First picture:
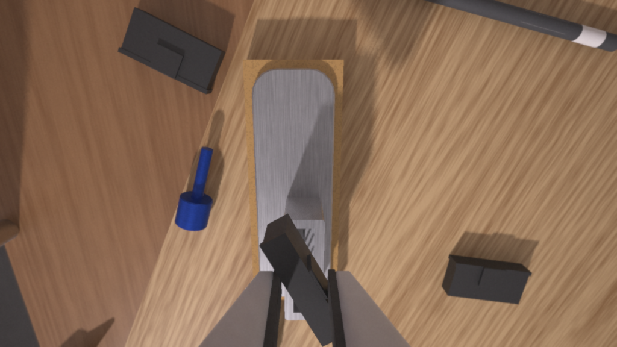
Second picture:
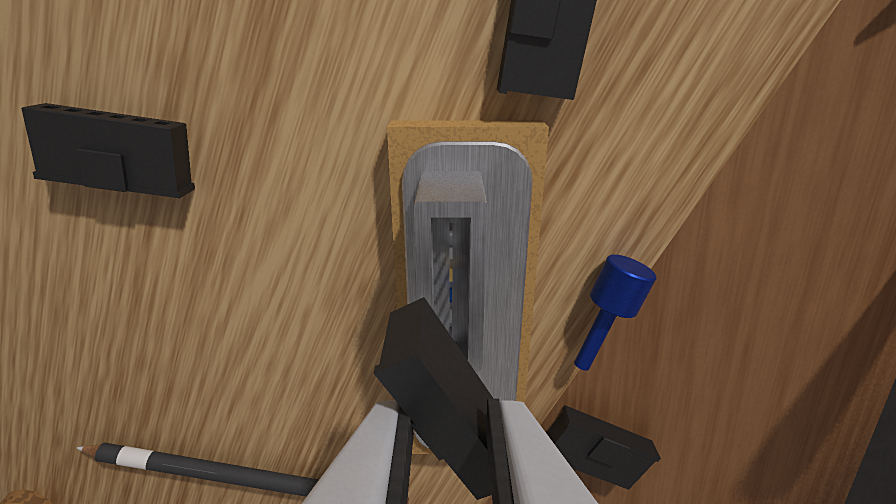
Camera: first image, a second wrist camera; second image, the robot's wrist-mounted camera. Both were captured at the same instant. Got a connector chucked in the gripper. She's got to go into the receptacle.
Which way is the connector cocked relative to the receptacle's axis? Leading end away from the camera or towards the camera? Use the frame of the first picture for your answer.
Away

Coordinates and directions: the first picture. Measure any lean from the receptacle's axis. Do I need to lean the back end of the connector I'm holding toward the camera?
No.

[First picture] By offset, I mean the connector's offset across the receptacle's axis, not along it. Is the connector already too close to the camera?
Yes

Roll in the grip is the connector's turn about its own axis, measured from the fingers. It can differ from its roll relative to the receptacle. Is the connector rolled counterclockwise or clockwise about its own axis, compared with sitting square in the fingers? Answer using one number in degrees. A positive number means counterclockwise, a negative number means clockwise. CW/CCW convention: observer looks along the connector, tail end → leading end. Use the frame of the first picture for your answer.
29

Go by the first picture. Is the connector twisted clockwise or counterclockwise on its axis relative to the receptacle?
Counterclockwise

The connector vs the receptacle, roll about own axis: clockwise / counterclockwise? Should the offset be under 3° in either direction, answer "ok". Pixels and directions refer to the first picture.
Counterclockwise
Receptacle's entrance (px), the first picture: (304, 272)
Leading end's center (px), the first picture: (303, 262)
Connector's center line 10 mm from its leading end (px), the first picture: (304, 275)
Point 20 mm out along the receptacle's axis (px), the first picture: (304, 303)
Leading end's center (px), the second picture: (450, 365)
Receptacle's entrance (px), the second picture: (450, 293)
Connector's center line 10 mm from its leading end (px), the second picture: (450, 397)
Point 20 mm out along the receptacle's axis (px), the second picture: (450, 341)
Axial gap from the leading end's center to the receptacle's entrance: 12.3 mm
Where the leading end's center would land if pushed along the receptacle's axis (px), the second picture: (451, 335)
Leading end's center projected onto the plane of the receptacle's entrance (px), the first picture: (303, 246)
